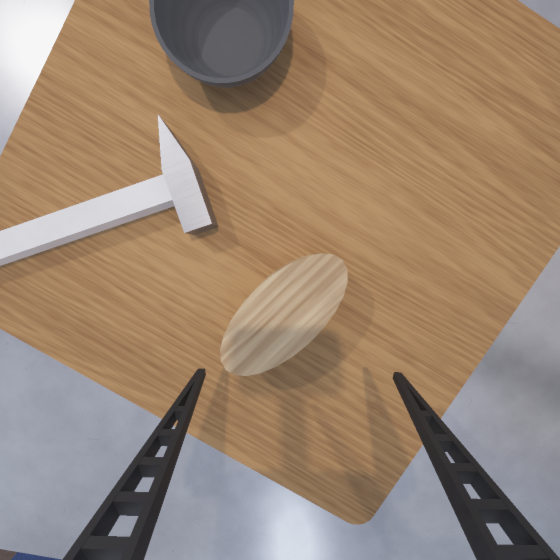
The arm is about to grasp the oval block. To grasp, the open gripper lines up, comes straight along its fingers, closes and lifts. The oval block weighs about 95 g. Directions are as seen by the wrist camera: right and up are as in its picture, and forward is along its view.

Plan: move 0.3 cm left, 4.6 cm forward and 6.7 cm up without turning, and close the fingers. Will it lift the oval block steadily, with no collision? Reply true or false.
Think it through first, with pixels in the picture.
Open fingertips: [219, 250] and [359, 252]
Their height above the table: 2.9 cm
Way in: clear.
The fingers overlap it by 0.9 cm from their tips.
They only catch its edge, so the first finger pushes it aside.
Answer: false
